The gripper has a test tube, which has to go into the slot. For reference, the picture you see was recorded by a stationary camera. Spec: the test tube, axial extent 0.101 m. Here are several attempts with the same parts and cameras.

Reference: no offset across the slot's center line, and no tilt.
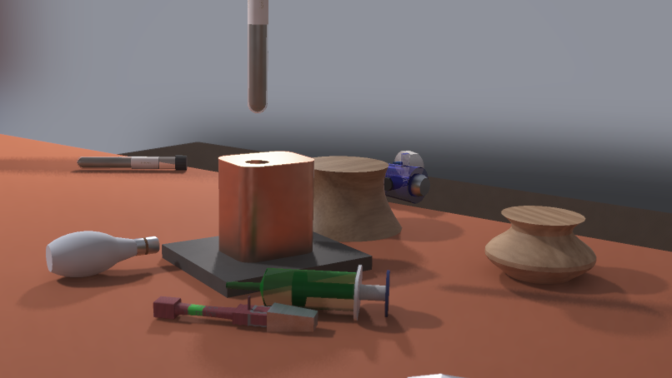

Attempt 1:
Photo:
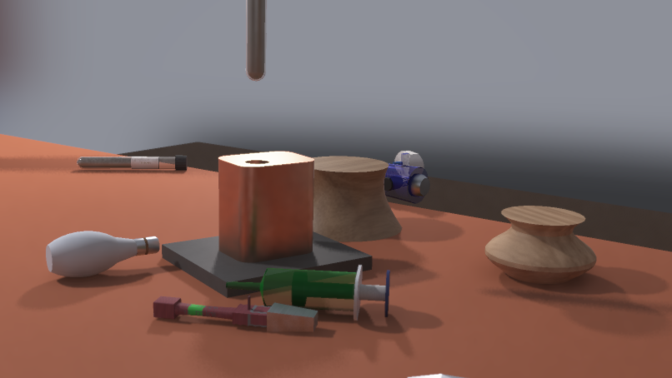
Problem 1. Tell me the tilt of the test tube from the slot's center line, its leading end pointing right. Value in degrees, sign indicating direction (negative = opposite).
0

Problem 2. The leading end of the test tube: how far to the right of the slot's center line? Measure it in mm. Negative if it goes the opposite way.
-1
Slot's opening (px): (257, 162)

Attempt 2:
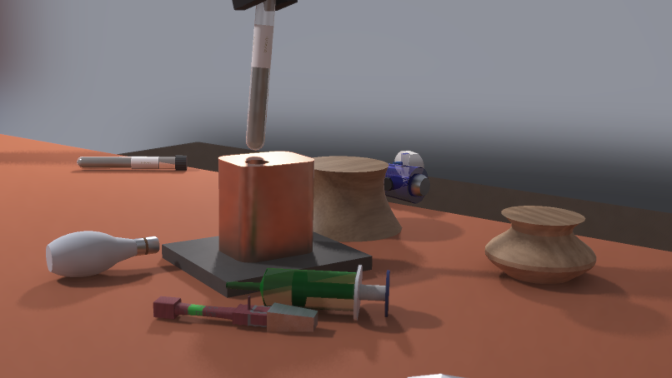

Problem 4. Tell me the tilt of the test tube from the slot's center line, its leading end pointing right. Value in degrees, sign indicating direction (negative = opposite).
-4

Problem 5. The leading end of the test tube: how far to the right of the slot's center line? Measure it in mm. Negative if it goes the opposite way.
-2
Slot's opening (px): (257, 162)

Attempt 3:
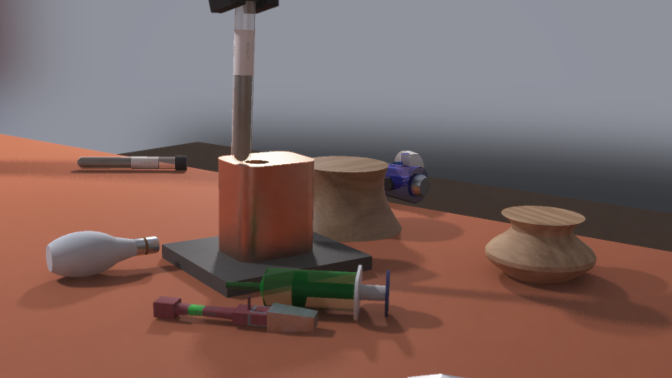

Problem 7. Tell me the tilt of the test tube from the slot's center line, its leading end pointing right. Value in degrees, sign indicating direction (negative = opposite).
-1

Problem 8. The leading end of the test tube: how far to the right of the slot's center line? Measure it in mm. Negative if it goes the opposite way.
-9
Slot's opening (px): (257, 162)

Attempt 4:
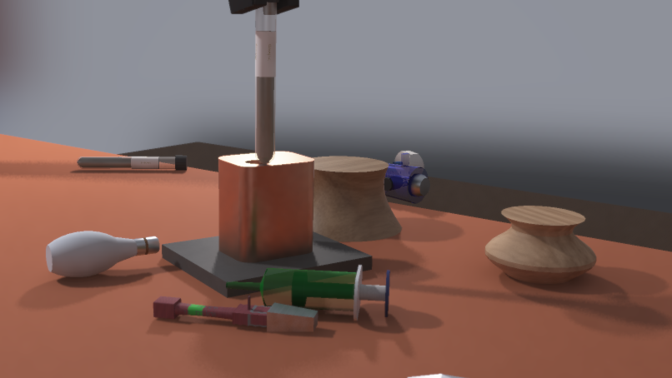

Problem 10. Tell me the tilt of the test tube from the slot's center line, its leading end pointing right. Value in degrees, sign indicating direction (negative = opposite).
0

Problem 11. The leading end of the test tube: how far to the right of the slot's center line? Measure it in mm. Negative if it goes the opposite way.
4
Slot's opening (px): (257, 162)
